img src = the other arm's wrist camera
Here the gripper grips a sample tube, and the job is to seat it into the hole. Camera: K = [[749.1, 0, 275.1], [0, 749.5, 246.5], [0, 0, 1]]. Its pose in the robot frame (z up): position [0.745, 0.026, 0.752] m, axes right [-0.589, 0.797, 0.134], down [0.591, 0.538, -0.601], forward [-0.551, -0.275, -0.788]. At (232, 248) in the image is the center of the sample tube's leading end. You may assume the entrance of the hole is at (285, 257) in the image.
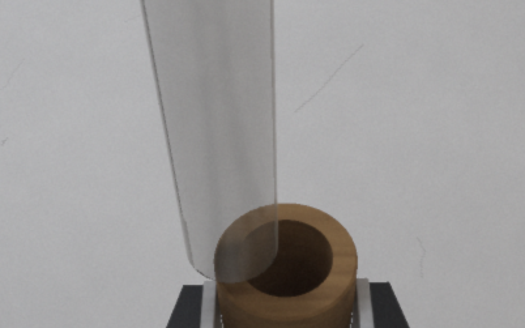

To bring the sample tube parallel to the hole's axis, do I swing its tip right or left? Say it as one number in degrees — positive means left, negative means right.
0

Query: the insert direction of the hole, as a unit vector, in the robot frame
[-0.11, 0.11, -0.99]

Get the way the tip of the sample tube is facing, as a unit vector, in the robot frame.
[-0.10, 0.11, -0.99]

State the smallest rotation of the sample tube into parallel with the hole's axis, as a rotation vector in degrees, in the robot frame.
[0, 0, 0]

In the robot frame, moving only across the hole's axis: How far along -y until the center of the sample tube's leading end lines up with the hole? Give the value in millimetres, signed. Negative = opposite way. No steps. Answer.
-6

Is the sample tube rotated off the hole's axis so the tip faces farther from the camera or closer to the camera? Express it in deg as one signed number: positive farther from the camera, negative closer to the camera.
0

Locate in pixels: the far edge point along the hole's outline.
(282, 219)

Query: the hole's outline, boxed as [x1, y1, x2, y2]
[238, 219, 333, 297]

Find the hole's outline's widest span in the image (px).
95 px

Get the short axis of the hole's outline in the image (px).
77 px

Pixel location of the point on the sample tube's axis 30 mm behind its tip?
(216, 89)

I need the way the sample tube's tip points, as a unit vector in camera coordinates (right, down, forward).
[0.01, 0.59, 0.81]

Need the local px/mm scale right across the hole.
6.8

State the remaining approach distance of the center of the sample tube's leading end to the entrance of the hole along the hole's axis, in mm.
3 mm

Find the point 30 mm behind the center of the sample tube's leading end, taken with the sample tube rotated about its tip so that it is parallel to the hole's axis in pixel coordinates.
(214, 89)

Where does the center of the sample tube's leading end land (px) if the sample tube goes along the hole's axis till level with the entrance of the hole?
(233, 260)
